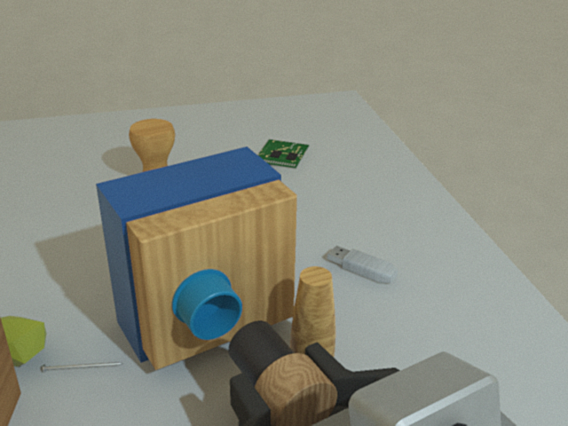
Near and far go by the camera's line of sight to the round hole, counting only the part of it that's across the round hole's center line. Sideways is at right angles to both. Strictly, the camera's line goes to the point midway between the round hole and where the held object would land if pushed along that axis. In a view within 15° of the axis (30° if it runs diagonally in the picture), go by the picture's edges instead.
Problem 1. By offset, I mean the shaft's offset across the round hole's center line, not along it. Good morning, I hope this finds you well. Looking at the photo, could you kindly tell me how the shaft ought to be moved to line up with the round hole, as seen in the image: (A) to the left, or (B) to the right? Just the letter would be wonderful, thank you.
A

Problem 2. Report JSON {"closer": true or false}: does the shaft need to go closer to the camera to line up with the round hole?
{"closer": true}

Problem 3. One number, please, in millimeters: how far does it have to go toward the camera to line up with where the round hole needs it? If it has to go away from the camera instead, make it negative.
+12 mm

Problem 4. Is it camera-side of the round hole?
No.
